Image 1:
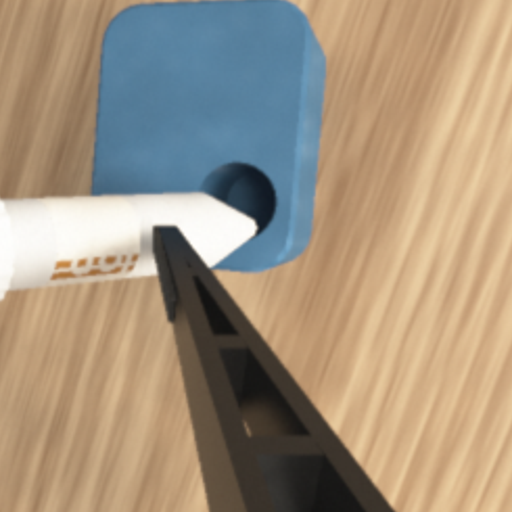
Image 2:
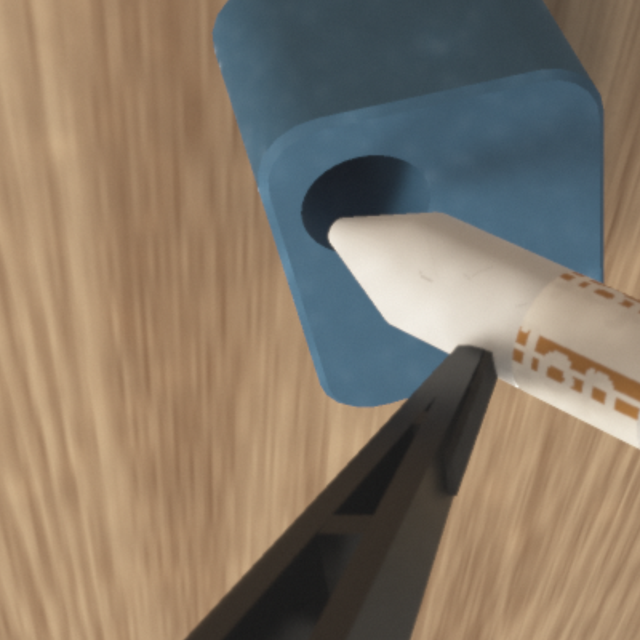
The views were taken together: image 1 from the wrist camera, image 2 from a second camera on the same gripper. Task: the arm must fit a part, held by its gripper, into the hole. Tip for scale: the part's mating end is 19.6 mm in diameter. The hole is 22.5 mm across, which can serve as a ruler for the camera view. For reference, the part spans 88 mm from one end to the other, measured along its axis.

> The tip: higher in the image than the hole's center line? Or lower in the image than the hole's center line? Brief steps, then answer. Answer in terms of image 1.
Tip at (248, 227), hole at (235, 202)
Gap along the axis ≈ 11.5 mm
Pushed straight in, it lands at (256, 227)
Its miss has a component of 25.1 px toward the bottom of the picture
Scale that way ≈ 3.56 px/mm
Offset = 25.1 / 3.56 = 7.1 mm
So: lower
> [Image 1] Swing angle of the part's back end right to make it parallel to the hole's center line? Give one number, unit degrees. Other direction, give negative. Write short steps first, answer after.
Tip at (248, 227)
50 mm back along its center line: (92, 238)
If it were straight, that would be at (201, 229)
The difference has a component of 121.5 px left
At about 4.38 px/mm, that's 121.5 / 4.38 = 27.7 mm
Its back end leans asin(27.7 / 50) = 34° that way, so its tip points right
So: 34
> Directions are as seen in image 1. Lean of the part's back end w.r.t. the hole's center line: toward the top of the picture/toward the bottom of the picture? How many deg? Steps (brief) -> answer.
Tip at (248, 227)
50 mm back along its center line: (92, 238)
If it were straight, that would be at (201, 229)
The difference has a component of 10.9 px toward the bottom of the picture
At about 4.6 px/mm, that's 10.9 / 4.6 = 2.4 mm
Its back end leans asin(2.4 / 50) = 3° that way, so its tip points toward the top of the picture
So: down, 3 degrees
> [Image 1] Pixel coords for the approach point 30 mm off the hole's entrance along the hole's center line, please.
(210, 199)
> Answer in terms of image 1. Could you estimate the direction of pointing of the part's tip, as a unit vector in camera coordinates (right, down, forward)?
[0.85, -0.06, 0.52]
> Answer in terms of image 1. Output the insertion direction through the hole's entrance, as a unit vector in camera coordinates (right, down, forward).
[0.42, -0.02, 0.91]
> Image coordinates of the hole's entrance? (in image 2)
(367, 206)
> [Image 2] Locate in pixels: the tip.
(340, 231)
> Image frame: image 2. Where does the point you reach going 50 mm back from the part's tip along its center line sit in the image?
(588, 349)
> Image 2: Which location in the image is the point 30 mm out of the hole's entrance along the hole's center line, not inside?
(414, 327)
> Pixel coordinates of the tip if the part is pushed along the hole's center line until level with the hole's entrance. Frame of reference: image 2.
(323, 187)
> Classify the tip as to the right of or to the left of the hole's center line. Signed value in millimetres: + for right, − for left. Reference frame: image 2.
-5.7
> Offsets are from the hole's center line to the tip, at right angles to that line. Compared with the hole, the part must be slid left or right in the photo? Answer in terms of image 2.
Right
